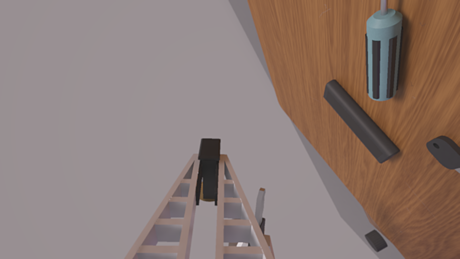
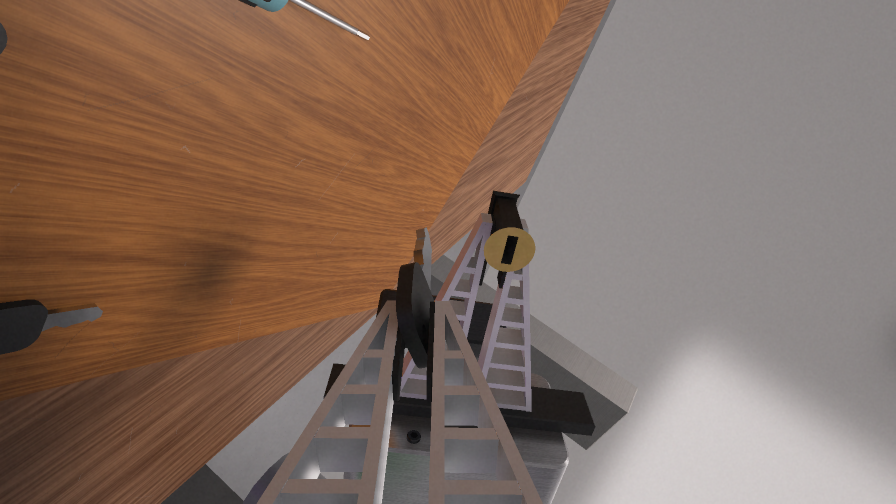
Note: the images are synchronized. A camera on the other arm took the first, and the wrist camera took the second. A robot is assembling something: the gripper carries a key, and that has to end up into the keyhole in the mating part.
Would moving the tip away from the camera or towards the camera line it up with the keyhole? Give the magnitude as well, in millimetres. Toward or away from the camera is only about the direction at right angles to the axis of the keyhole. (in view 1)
Towards, 5 mm
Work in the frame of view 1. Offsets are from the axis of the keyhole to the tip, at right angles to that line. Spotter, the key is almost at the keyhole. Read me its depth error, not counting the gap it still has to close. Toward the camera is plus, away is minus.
-5 mm
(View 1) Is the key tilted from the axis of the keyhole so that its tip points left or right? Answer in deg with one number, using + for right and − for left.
1
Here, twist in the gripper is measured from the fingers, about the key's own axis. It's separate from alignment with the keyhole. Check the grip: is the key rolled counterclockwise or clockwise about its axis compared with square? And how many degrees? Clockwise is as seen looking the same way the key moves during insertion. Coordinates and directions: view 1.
Counterclockwise, 15°
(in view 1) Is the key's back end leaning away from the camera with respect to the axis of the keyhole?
No
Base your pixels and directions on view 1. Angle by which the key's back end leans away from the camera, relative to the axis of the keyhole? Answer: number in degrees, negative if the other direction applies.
-8
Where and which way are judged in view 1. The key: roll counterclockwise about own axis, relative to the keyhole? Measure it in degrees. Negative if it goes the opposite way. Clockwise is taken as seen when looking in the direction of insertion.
24
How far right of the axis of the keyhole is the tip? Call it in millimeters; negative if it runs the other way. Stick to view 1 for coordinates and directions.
24
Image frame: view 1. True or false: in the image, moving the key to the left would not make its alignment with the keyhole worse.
True
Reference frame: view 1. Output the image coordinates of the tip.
x=262, y=189
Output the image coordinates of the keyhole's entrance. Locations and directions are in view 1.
x=210, y=190
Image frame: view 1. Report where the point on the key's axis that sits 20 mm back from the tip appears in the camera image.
x=258, y=223
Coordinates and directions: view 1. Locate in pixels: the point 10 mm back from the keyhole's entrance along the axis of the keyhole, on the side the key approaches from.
x=210, y=206
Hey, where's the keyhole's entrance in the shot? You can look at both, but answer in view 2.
x=509, y=250
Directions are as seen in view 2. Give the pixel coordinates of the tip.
x=423, y=231
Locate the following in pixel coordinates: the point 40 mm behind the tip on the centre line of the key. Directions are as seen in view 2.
x=416, y=347
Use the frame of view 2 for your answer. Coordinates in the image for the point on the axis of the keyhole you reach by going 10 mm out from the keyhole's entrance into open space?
x=513, y=269
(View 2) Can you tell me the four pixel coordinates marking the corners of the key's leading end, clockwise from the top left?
x=418, y=228, x=426, y=227, x=429, y=234, x=420, y=236
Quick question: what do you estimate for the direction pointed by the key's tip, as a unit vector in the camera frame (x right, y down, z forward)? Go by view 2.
[0.00, -0.63, 0.77]
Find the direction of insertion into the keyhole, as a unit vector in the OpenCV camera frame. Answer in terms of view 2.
[0.00, -0.51, 0.86]
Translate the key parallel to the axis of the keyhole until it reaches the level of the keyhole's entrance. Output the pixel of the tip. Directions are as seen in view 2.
x=423, y=229
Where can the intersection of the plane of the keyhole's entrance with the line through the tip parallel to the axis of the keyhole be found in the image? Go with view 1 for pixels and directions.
x=262, y=187
